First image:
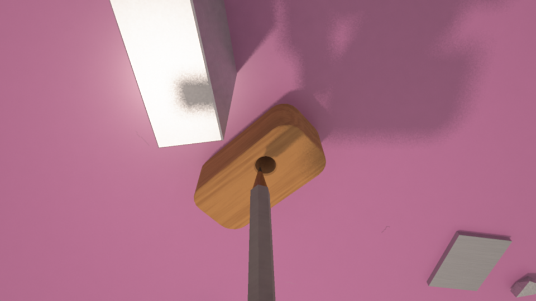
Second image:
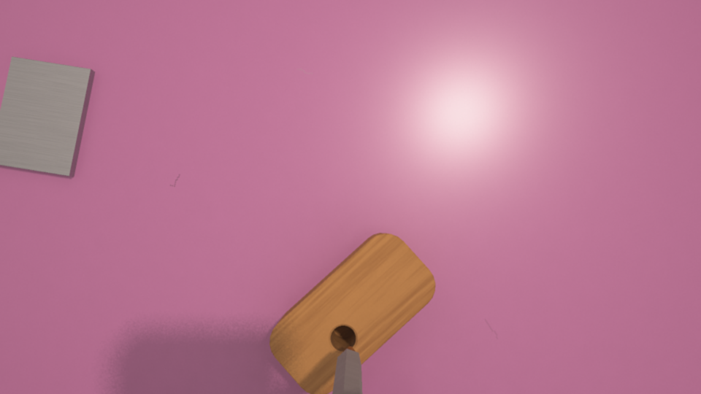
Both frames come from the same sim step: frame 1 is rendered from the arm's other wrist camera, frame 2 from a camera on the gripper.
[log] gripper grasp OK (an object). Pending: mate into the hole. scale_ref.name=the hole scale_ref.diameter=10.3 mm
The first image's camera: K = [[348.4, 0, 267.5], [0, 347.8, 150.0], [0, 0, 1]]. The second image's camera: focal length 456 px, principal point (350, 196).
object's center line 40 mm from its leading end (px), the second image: (348, 382)

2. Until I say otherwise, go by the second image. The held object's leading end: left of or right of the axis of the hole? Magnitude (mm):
right, 3 mm

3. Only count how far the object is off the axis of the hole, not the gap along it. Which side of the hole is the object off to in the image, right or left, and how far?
Right, 3 mm
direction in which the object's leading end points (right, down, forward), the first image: [-0.03, -0.50, 0.86]

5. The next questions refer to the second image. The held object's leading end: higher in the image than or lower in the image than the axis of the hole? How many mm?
lower, 2 mm

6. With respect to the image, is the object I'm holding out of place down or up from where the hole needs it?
down
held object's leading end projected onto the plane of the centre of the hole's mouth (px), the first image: (259, 162)
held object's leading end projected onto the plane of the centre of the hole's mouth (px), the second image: (350, 343)
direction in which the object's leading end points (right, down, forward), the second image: [0.01, 0.06, 1.00]
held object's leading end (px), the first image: (259, 167)
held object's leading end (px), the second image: (350, 346)
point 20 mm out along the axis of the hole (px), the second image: (342, 352)

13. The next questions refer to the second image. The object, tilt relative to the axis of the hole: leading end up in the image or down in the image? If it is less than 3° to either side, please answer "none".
none
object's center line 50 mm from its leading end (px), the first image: (261, 246)
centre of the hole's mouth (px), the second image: (343, 338)
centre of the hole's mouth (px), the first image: (265, 165)
